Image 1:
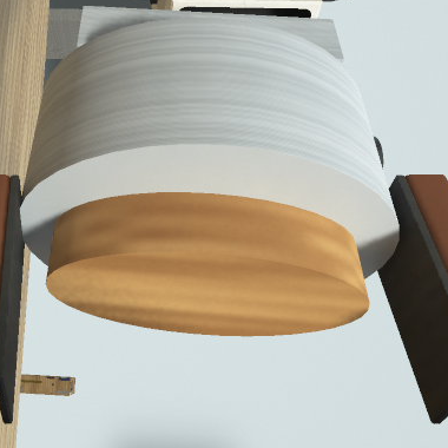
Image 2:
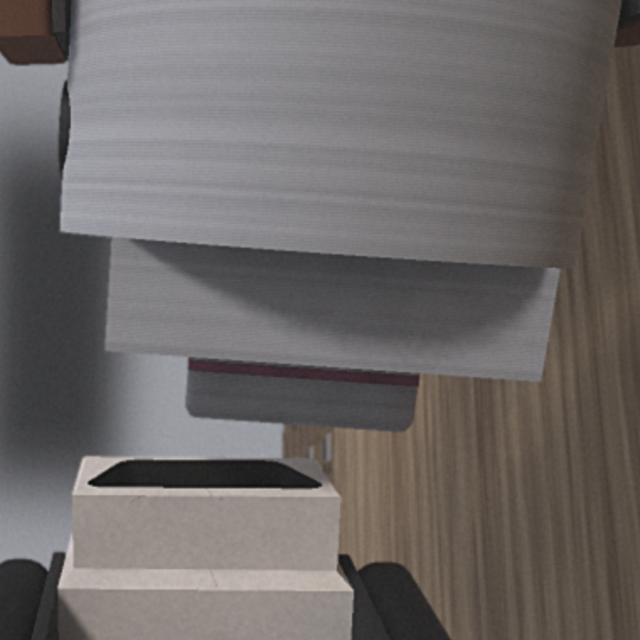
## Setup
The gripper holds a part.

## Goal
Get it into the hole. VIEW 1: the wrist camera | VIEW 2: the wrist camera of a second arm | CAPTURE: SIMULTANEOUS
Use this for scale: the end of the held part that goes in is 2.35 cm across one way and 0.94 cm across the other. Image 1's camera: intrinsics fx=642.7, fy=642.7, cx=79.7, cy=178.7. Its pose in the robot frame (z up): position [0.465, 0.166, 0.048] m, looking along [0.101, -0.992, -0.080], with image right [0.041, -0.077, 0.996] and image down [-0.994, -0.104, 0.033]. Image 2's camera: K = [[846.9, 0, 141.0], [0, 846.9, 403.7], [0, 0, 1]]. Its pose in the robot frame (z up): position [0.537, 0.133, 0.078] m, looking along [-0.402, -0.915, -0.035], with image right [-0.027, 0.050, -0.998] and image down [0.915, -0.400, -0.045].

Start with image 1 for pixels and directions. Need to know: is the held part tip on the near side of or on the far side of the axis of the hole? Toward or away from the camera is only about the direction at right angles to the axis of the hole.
near side
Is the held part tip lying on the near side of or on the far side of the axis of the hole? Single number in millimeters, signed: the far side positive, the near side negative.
-3.9
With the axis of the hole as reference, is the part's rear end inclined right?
no
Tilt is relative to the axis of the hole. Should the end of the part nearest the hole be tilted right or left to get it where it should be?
left
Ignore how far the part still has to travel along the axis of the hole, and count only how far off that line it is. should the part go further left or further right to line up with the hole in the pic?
further right
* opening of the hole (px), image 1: [240, 32]
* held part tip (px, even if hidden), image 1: [195, 48]
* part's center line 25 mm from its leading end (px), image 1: [198, 145]
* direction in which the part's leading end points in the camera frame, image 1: [0.10, -0.74, 0.66]
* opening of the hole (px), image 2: [202, 473]
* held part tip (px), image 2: [292, 415]
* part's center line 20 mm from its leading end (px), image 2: [312, 225]
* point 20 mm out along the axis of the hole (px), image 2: [206, 290]
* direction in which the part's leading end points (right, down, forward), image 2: [-0.07, 0.98, 0.21]
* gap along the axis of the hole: 6.9 mm
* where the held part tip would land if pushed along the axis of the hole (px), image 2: [289, 476]
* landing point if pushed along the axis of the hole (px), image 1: [191, 26]
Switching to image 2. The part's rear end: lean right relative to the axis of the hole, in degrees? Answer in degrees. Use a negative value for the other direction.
+4
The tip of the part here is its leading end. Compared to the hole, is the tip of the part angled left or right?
Left.
